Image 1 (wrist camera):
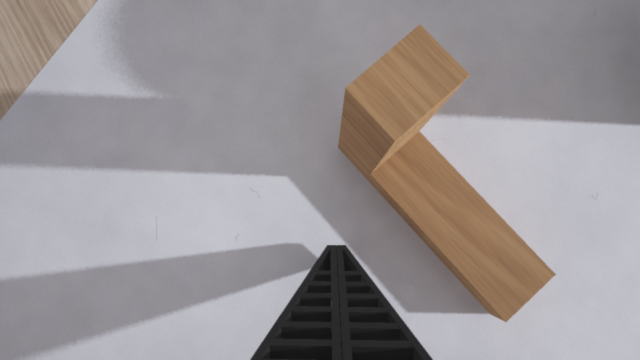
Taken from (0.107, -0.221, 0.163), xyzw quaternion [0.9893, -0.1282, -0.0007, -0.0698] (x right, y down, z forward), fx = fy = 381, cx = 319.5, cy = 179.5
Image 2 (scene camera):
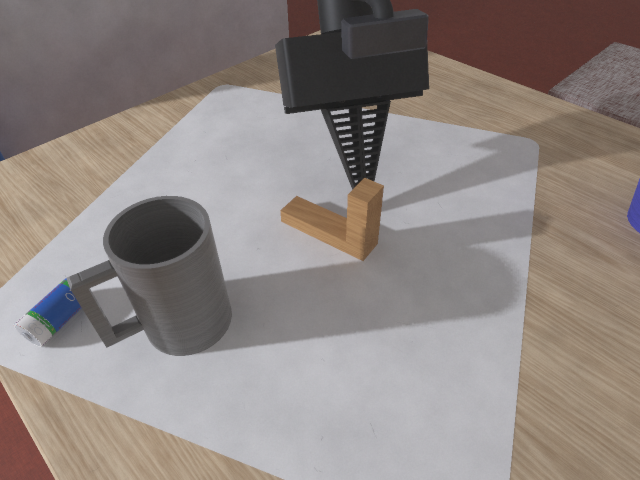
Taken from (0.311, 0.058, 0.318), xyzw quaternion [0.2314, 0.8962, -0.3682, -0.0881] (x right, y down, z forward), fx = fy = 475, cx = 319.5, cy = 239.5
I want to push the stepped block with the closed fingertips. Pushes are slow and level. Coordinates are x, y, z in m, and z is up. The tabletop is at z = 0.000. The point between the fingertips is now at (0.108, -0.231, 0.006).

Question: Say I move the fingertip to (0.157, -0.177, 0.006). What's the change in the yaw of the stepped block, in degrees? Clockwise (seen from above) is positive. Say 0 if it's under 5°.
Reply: 40

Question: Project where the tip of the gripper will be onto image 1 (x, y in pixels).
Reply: (414, 100)

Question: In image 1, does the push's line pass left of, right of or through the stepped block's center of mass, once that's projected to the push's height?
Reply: Left of it
